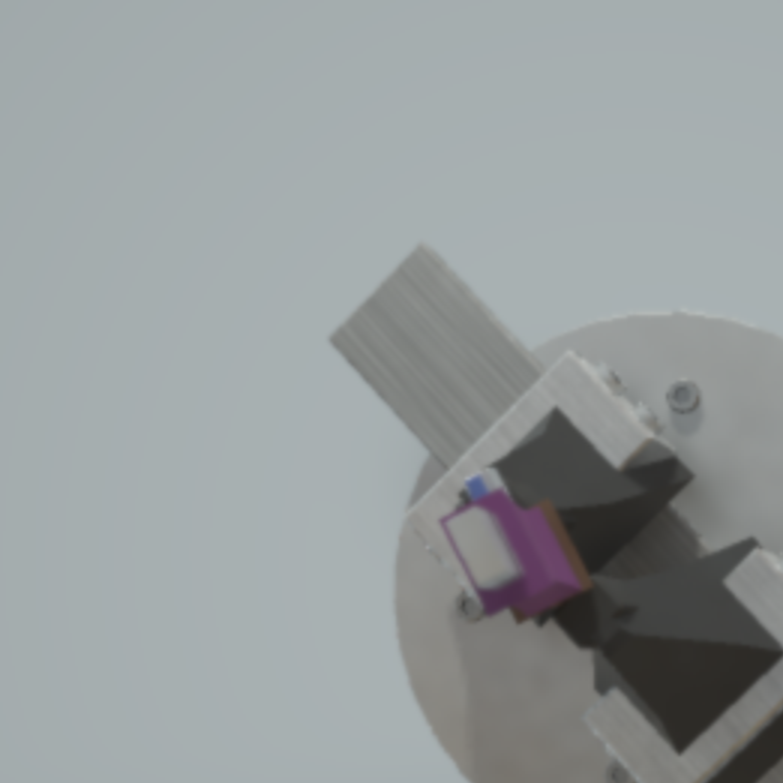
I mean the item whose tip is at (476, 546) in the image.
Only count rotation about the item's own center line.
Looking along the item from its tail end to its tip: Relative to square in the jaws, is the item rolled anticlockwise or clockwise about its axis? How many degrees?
16 degrees anticlockwise

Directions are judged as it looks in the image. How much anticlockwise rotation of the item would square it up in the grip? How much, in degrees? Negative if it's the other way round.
+16

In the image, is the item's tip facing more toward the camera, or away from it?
Toward

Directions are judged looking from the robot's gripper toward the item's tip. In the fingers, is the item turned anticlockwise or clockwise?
Anticlockwise
